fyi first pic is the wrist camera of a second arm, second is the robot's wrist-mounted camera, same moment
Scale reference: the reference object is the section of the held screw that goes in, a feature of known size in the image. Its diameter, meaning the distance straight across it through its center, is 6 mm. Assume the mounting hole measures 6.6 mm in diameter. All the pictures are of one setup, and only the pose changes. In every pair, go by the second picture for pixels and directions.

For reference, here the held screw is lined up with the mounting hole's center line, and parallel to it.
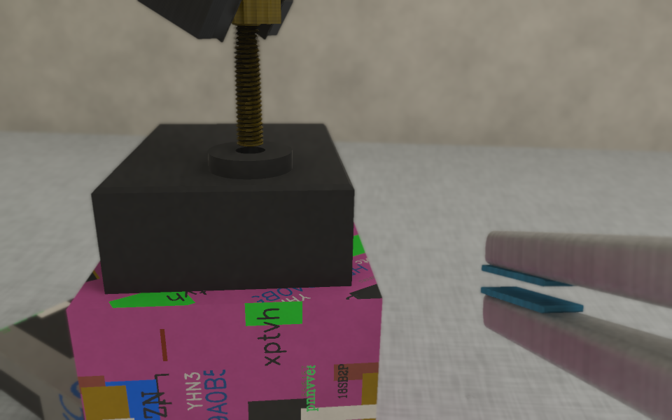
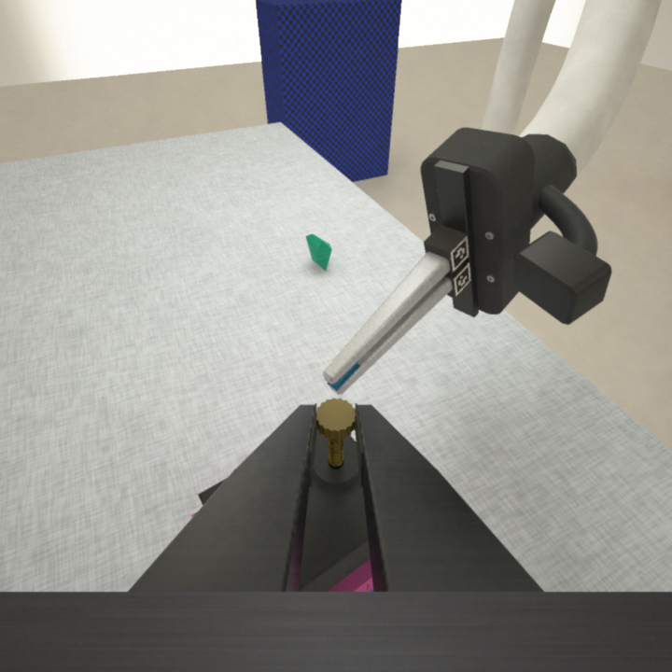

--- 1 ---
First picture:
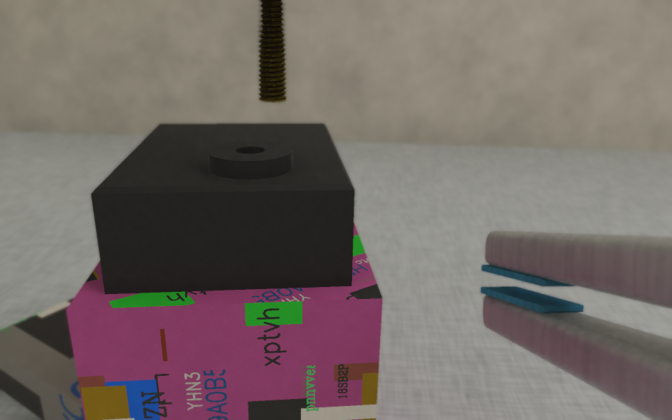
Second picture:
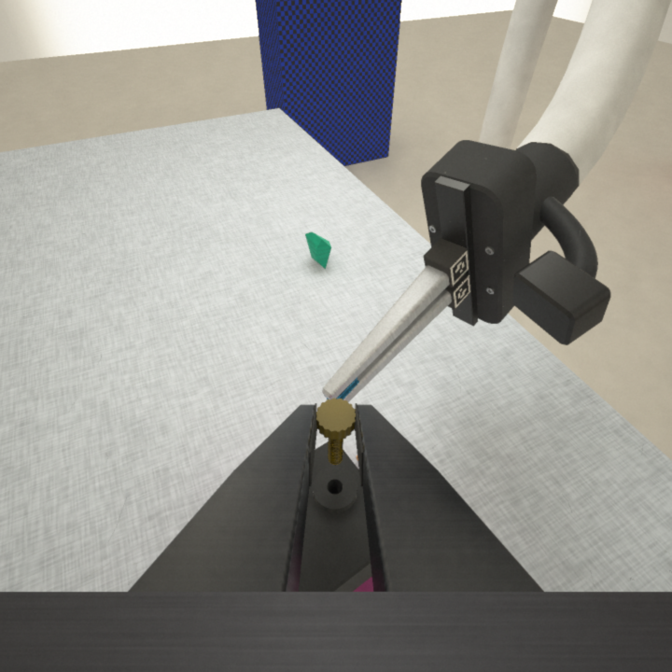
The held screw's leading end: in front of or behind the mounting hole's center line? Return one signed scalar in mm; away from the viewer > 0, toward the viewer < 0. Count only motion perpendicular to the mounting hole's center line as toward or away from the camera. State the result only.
6.4
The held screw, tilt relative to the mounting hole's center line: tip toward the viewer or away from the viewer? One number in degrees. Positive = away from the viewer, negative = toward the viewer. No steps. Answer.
-1
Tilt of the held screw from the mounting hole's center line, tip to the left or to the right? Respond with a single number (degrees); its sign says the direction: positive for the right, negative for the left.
-1
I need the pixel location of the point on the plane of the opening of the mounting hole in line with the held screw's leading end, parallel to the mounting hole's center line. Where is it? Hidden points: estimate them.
(335,472)

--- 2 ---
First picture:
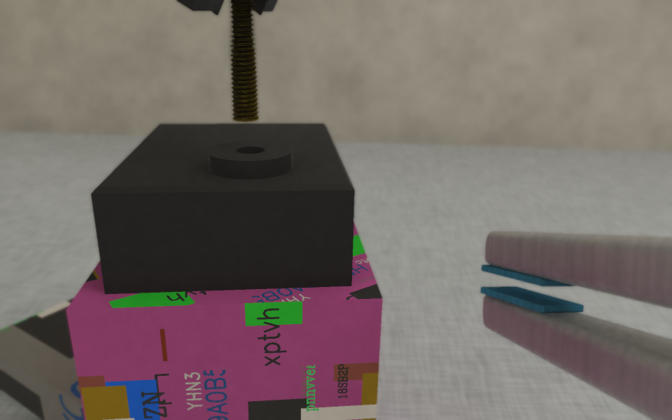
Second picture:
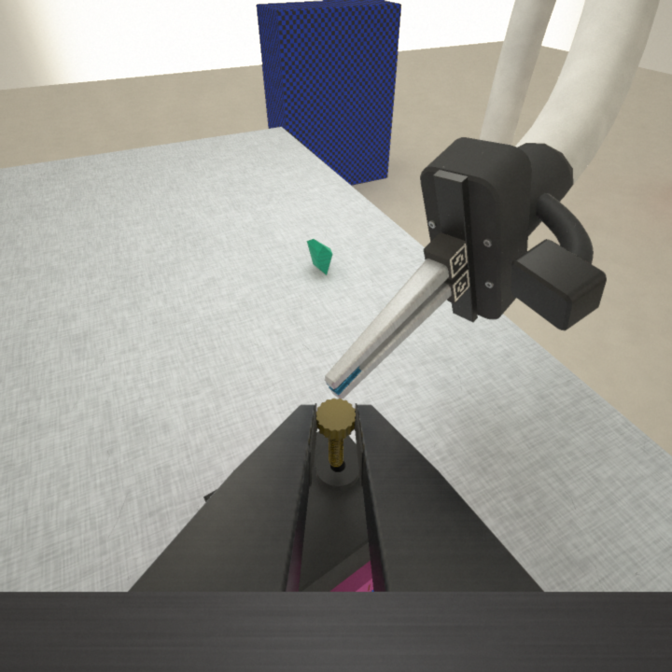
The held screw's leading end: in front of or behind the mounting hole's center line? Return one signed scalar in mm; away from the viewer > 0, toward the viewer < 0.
-1.6
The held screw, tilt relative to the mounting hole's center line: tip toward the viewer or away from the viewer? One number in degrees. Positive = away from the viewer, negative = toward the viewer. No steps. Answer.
0
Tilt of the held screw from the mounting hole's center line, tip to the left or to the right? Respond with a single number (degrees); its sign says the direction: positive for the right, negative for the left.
0
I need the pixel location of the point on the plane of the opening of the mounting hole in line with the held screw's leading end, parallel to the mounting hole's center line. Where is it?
(335,468)

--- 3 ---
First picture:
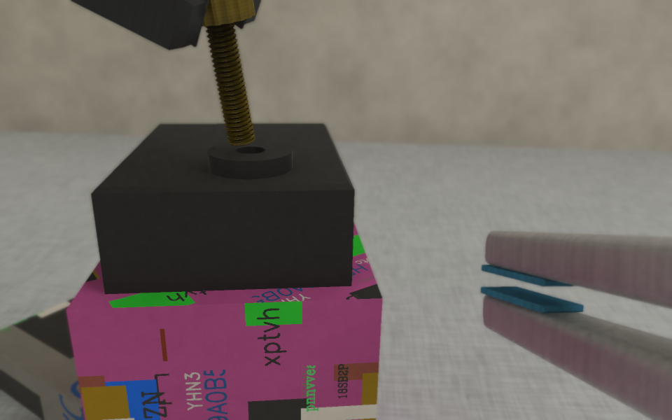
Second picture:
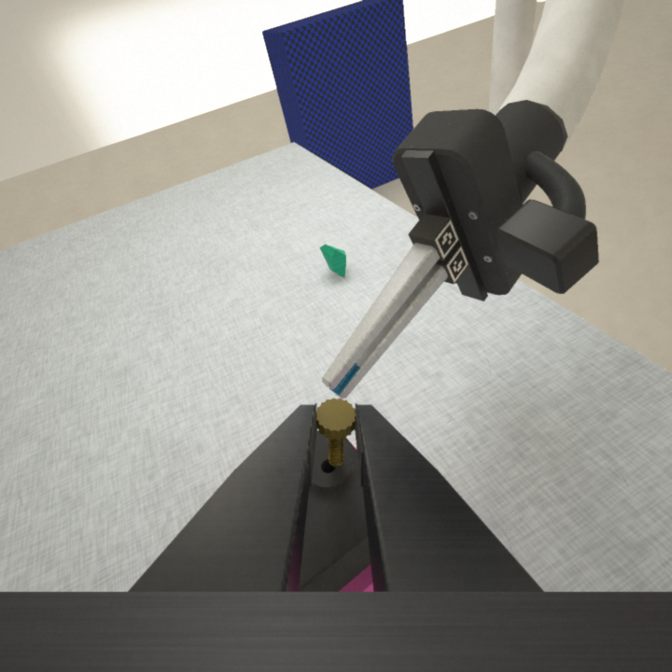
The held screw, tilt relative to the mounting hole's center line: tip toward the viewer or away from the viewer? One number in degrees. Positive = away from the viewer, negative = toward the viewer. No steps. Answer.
5
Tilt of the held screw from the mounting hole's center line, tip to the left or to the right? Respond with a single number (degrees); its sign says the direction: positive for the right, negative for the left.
-11
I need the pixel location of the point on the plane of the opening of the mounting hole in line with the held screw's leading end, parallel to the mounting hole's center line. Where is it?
(337,463)
